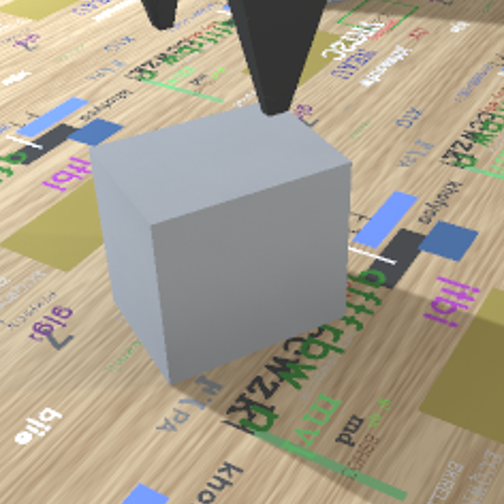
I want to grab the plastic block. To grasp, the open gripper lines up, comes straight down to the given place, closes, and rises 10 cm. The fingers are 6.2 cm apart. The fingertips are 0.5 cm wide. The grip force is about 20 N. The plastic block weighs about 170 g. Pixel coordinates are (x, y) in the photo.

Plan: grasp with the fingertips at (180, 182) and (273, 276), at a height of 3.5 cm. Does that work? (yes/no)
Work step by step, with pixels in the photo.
Way in: clear.
The fingers overlap it by 2.6 cm from their tips.
Width at the pads: 4.7 cm
Once gripped, the pads press on it head-on.
Weight: about 170 g
Center of mass: (223, 236), 0.1 cm horizontally from the middle of where it's gripped
The pads can hold that.
Answer: yes
